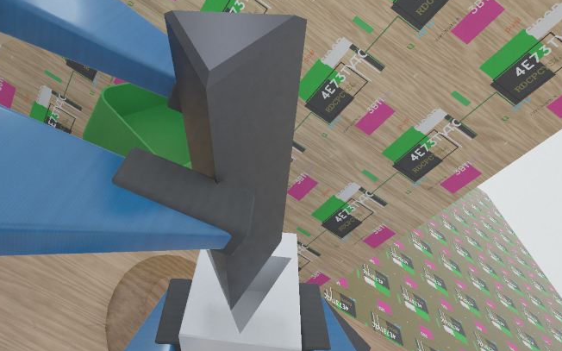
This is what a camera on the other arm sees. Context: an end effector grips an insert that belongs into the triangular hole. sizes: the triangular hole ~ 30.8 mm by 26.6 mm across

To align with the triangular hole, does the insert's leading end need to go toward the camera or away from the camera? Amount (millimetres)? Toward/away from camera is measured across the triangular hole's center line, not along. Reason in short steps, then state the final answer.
Tip at [238, 260], triangular hole at [246, 276]
Gap along the axis ≈ 12.9 mm
Pushed straight in, it lands at [238, 285]
Its miss has a component of 9.1 px toward the camera
Scale that way ≈ 2.87 px/mm
Offset = 9.1 / 2.87 = 3.2 mm
Answer: 3.2 mm away
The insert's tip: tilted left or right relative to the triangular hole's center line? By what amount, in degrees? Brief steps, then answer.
Tip at [238, 260]
50 mm back along its center line: [232, 144]
If it were straight, that would be at [240, 119]
The difference has a component of 6.2 px left
At about 4.67 px/mm, that's 6.2 / 4.67 = 1.3 mm
Its back end leans asin(1.3 / 50) = 1° that way, so its tip points right
Answer: 1 degree right
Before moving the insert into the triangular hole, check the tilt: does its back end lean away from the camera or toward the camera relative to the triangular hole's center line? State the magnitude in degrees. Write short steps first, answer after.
Tip at [238, 260]
50 mm back along its center line: [232, 144]
If it were straight, that would be at [240, 119]
The difference has a component of 21.9 px toward the camera
At about 2.58 px/mm, that's 21.9 / 2.58 = 8.5 mm
Its back end leans asin(8.5 / 50) = 10° that way, so its tip points away from the camera
Answer: 10 degrees toward
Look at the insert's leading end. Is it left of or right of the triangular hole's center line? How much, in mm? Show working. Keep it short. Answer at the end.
Tip at [238, 260], triangular hole at [246, 276]
Gap along the axis ≈ 12.9 mm
Pushed straight in, it lands at [238, 285]
Its miss has a component of 7.2 px left
Scale that way ≈ 3.05 px/mm
Offset = 7.2 / 3.05 = 2.4 mm
Answer: 2.4 mm left
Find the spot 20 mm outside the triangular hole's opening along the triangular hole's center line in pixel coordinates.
[247, 236]
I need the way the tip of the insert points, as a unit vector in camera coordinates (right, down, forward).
[0.02, 0.76, 0.65]
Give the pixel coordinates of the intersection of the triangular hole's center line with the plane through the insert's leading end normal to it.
[246, 251]
